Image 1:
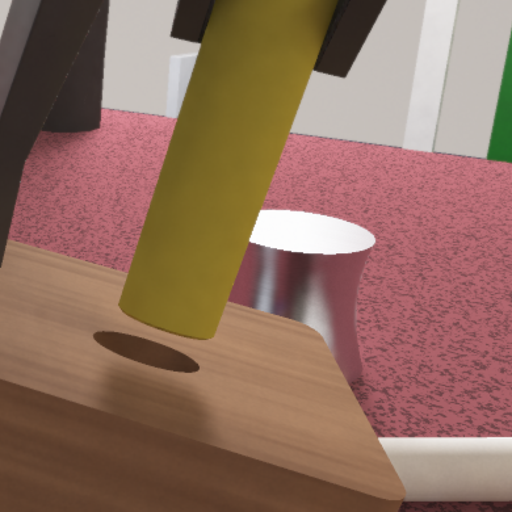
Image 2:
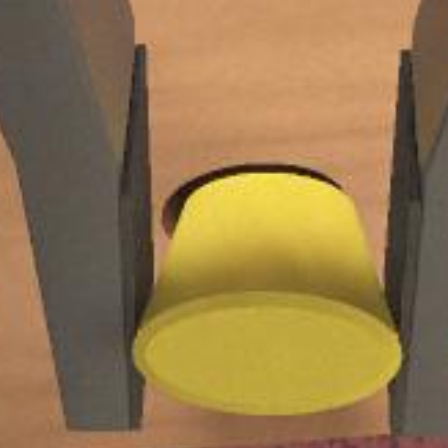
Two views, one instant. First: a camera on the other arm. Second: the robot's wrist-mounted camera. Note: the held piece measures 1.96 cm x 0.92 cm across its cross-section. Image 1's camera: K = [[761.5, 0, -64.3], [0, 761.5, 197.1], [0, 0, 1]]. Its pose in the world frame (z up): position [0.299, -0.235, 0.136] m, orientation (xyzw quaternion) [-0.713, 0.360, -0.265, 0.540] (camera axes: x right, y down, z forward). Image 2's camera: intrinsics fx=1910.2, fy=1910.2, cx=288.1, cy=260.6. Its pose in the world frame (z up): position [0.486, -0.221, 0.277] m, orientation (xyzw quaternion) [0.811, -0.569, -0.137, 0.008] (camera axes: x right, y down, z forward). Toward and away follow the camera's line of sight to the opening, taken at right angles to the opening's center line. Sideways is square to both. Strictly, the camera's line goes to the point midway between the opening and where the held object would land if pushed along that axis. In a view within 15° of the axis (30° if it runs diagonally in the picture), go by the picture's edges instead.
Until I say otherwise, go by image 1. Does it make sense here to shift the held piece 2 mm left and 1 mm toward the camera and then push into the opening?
Not yet. Turn the held piece 6 degrees counterclockwise, as seen from its back end. Then make that move, and push it straight in.

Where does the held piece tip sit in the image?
(164, 323)

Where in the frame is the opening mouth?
(145, 351)

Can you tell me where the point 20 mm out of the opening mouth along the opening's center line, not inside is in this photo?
(175, 264)

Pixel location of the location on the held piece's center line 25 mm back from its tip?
(202, 211)

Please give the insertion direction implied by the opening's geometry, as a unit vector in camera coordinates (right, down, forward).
[-0.20, 0.93, 0.32]

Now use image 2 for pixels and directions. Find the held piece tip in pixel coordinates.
(270, 211)

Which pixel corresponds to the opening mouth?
(255, 213)

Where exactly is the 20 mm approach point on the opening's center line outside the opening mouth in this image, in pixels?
(253, 237)

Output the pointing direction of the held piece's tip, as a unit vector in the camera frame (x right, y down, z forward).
[-0.01, -0.15, 0.99]

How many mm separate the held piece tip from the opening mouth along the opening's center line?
7 mm

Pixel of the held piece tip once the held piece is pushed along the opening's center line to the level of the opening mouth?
(270, 204)

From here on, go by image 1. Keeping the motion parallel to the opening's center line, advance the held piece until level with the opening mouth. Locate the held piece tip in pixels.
(154, 351)

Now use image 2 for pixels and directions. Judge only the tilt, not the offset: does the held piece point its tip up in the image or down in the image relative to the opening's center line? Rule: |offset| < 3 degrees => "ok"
ok
